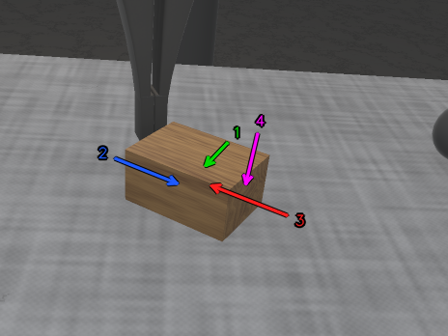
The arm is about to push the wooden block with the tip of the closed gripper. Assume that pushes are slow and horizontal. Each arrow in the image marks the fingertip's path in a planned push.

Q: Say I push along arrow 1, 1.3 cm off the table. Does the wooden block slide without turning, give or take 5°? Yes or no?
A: Yes
